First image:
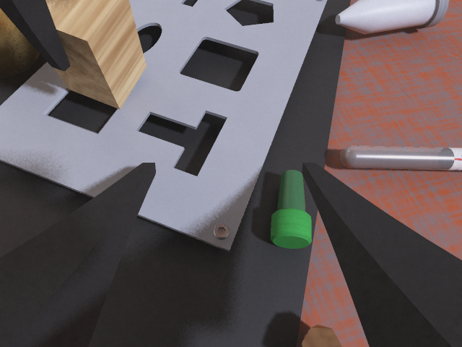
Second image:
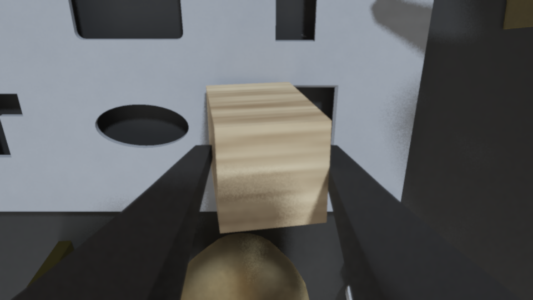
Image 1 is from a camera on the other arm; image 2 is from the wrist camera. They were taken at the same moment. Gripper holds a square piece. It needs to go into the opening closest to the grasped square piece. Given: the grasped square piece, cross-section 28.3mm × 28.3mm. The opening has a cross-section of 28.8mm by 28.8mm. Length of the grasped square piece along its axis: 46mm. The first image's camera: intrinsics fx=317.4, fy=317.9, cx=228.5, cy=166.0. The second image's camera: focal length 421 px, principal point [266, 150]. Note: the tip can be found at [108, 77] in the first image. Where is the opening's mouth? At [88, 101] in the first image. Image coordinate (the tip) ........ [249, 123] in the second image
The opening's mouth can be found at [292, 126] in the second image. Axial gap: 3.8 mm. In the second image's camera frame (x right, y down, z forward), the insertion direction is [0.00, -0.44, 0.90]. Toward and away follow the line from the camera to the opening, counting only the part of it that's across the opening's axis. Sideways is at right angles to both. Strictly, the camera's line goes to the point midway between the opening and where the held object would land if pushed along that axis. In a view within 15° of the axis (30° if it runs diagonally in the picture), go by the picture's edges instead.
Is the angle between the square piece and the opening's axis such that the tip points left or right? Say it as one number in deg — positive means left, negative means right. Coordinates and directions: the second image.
10
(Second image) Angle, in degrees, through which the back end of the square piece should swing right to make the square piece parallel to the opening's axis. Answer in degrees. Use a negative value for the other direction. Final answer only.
-10
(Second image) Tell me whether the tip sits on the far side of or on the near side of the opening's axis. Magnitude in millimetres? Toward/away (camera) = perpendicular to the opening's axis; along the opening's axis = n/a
near side, 3 mm
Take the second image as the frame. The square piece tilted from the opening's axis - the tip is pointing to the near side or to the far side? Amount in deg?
far side, 5°
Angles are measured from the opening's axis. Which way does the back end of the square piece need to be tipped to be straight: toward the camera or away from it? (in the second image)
The back end needs to be tipped away from the camera.
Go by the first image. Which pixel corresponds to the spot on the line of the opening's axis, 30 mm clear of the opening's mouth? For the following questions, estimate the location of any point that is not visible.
[65, 51]
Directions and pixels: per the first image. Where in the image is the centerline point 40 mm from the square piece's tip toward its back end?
[79, 14]
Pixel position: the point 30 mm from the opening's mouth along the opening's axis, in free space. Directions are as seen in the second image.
[298, 165]
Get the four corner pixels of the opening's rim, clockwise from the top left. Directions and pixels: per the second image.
[252, 88], [335, 88], [329, 162], [253, 162]
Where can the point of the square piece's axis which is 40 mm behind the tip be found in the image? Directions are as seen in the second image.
[269, 168]
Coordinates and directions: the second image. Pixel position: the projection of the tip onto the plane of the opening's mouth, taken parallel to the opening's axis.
[249, 119]
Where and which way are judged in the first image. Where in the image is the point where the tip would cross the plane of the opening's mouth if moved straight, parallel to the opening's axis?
[110, 83]
